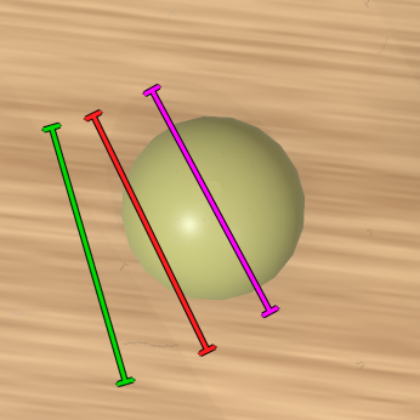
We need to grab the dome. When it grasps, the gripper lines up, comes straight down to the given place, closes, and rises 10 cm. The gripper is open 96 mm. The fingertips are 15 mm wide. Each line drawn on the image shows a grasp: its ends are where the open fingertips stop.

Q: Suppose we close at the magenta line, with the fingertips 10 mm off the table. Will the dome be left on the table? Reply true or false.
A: false
